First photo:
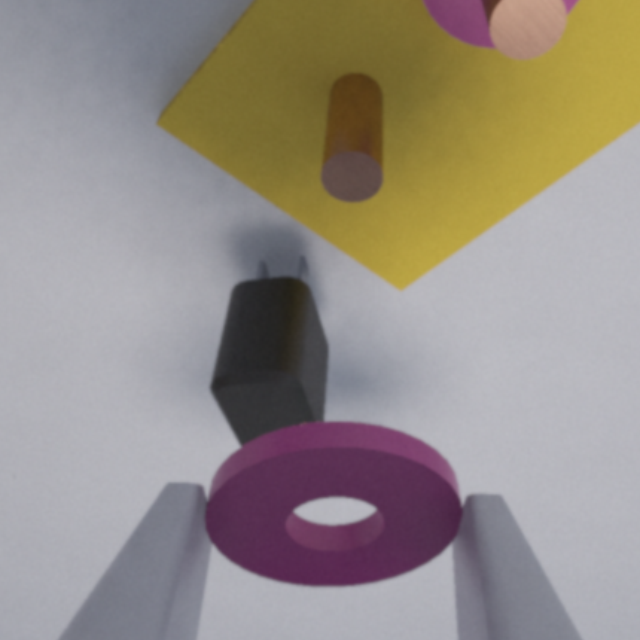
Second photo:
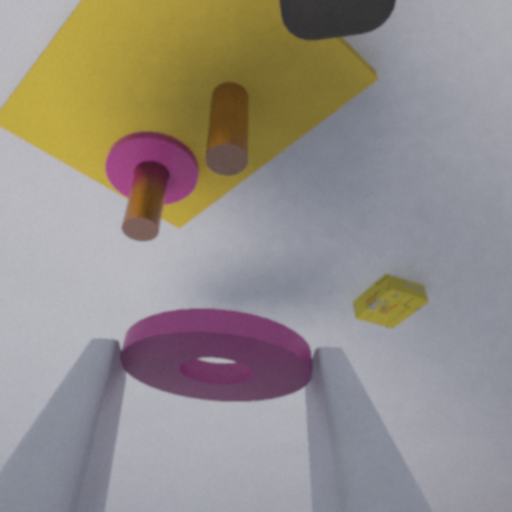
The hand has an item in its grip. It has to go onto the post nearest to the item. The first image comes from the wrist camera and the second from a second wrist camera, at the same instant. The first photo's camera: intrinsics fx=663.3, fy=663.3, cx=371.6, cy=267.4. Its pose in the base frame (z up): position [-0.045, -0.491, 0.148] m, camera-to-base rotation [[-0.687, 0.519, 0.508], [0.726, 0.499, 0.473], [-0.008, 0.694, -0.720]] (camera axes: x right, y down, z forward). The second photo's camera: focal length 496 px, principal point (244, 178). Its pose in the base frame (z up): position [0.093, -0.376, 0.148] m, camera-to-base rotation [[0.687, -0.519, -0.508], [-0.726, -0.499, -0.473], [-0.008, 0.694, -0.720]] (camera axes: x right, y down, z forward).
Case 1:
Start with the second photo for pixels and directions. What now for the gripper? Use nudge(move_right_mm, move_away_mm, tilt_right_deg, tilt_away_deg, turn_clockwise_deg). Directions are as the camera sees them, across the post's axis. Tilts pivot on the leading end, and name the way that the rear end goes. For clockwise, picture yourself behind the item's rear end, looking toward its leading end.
nudge(-0.1, 9.2, 3, -6, 0)
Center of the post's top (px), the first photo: (352, 177)
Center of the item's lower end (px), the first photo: (335, 498)
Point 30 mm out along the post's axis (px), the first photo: (346, 282)
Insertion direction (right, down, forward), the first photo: [0.01, -0.69, 0.72]
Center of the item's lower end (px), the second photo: (217, 349)
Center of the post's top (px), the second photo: (226, 160)
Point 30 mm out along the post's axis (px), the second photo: (222, 239)
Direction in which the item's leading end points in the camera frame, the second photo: [0.06, -0.76, 0.65]
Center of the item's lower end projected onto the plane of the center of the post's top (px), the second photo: (228, 136)
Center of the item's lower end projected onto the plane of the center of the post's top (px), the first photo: (349, 213)
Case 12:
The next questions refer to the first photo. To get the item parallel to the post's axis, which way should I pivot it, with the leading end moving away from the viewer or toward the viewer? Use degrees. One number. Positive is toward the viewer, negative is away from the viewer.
+5.5
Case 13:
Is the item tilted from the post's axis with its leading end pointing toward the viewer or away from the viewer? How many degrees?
5.5° away
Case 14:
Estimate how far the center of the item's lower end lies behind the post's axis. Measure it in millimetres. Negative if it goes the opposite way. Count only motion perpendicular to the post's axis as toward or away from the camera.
+9
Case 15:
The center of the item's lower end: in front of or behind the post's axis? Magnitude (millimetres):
9 mm behind
